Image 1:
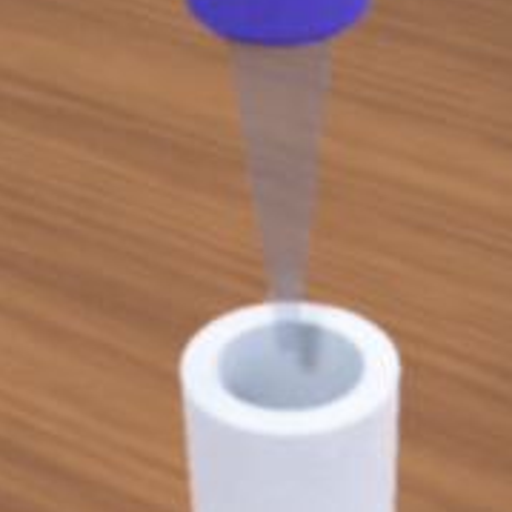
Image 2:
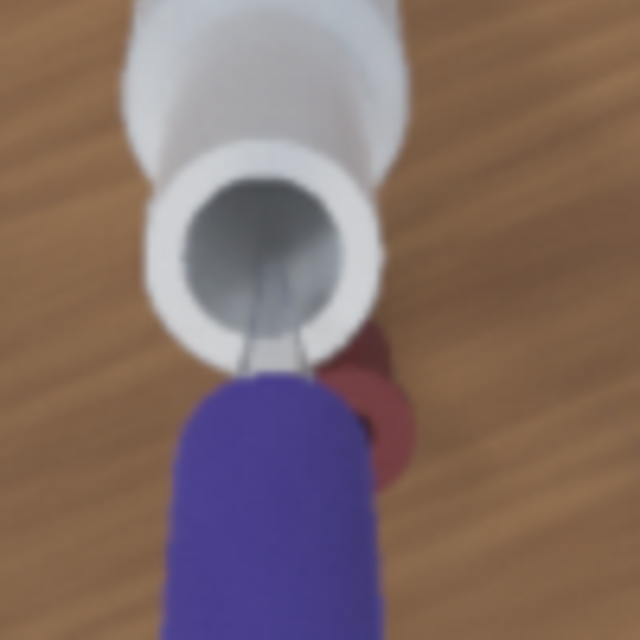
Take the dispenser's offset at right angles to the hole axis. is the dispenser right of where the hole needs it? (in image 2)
yes
